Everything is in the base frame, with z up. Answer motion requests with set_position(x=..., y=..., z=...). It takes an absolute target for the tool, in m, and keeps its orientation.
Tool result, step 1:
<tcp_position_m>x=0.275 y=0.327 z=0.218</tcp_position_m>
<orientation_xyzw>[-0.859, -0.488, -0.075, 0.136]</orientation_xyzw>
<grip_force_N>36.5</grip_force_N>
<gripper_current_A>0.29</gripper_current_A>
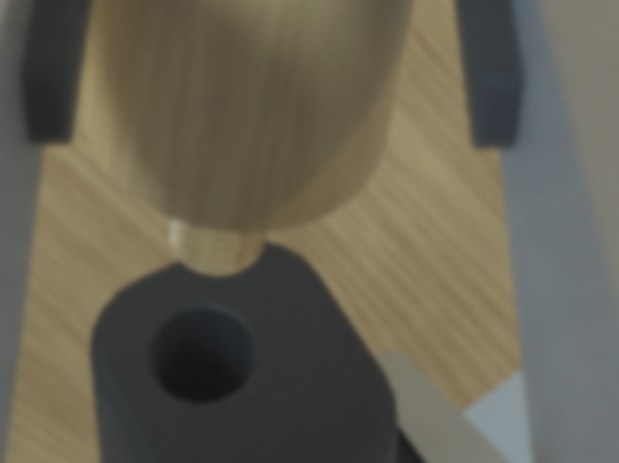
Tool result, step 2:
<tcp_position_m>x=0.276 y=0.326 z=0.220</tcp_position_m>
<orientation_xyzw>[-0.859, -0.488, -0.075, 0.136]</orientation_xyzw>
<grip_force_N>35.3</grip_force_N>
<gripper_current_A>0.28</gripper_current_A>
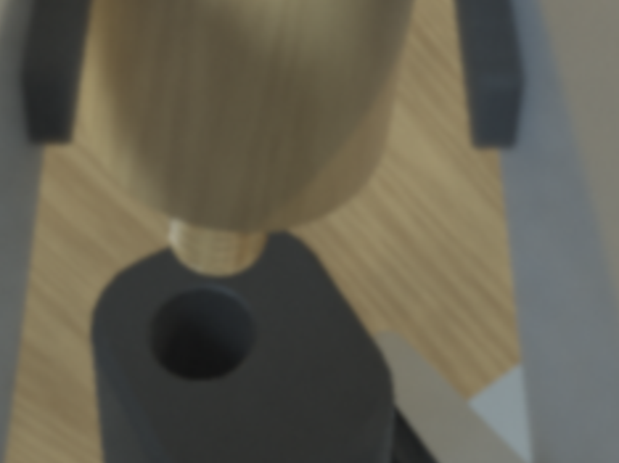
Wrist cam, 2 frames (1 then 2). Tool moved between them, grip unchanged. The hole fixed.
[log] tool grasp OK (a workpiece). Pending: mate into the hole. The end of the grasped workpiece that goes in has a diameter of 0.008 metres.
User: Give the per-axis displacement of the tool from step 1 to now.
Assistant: x=0.001 y=-0.001 z=0.002

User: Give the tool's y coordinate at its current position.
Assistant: 0.326
